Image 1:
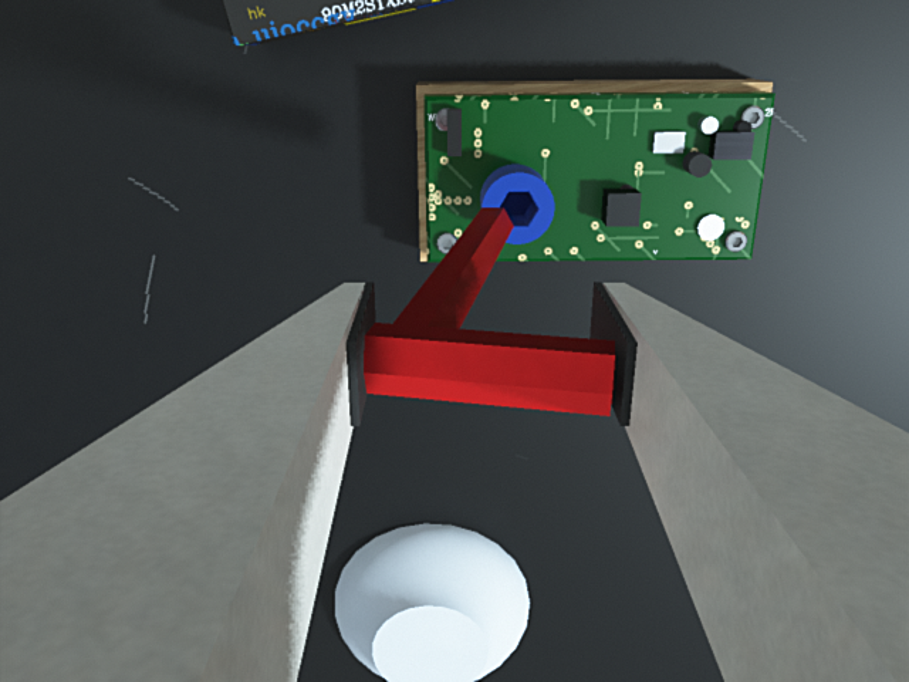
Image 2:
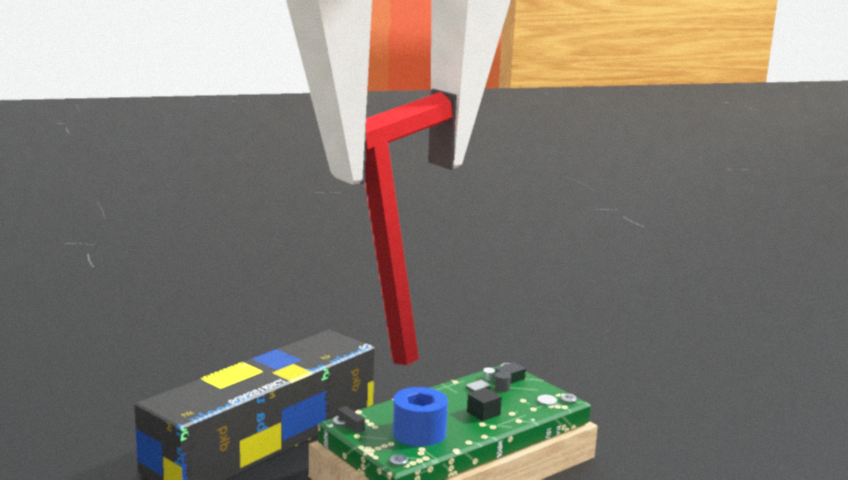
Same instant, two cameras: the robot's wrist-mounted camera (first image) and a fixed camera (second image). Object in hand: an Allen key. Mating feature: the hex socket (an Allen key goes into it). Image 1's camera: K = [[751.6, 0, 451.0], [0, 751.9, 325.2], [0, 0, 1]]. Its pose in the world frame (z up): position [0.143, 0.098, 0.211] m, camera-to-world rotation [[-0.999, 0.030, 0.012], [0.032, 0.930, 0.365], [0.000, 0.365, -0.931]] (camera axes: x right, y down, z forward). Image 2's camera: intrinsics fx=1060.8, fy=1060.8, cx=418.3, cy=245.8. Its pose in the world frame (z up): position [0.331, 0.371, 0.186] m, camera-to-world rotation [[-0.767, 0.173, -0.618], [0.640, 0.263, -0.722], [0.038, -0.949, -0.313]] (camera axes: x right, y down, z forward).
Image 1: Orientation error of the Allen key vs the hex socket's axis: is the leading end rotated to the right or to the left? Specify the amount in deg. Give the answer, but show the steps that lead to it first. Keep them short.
Leading end at (493, 225)
50 mm back along its center line: (445, 298)
If it were straight, that would be at (509, 301)
The difference has a component of 63.3 px to the left
At about 6.28 px/mm, that's 63.3 / 6.28 = 10.1 mm
Its back end leans asin(10.1 / 50) = 12° that way, so its leading end points to the right
Answer: right, 12°
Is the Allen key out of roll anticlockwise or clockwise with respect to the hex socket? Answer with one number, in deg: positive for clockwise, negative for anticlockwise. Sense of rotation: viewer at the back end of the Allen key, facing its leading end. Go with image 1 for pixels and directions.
0
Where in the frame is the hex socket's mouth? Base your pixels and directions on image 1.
(518, 209)
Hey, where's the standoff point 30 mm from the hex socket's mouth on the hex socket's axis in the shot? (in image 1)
(530, 241)
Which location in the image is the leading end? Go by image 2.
(405, 359)
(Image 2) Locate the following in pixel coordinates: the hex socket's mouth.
(420, 399)
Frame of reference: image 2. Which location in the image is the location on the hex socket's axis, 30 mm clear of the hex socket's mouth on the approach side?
(424, 312)
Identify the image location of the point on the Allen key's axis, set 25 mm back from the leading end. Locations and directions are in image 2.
(394, 288)
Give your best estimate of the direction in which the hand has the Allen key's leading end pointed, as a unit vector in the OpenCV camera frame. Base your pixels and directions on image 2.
[0.12, 0.90, 0.42]
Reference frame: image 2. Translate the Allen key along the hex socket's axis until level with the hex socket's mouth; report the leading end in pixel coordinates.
(403, 404)
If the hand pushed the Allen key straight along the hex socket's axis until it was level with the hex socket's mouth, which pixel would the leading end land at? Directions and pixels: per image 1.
(489, 209)
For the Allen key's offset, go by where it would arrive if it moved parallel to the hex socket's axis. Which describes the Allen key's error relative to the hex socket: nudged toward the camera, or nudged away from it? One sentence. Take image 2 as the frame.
It's nudged toward the camera.
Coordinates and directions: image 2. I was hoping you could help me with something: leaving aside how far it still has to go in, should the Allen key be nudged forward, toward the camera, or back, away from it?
back
